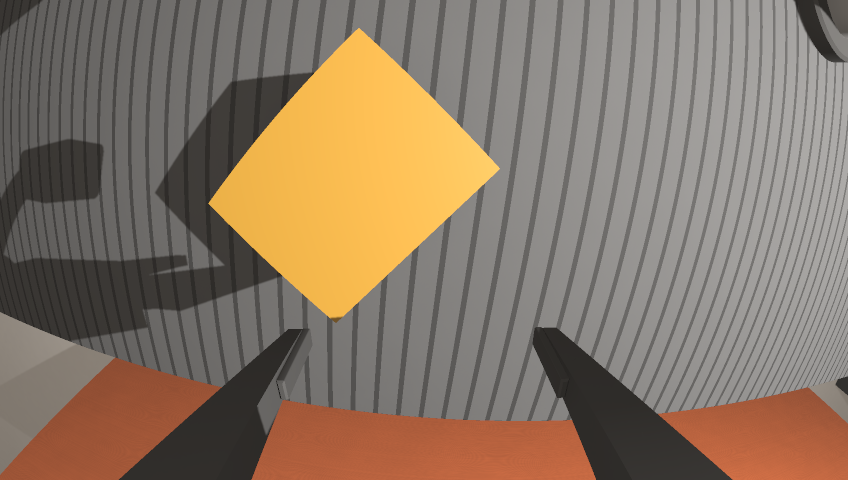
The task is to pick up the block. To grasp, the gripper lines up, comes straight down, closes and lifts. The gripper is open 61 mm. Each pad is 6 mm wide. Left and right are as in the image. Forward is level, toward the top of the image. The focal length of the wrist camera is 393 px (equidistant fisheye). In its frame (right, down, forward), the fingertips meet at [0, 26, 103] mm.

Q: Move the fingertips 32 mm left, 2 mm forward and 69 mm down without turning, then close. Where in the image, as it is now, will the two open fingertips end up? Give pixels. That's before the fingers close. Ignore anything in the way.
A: [282, 249] and [419, 249]

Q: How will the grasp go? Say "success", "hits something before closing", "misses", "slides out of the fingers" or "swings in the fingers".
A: slides out of the fingers

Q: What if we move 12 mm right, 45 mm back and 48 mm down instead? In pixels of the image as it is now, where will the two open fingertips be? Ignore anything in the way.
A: [379, 369] and [519, 366]

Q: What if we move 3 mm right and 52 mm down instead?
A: [351, 268] and [505, 267]
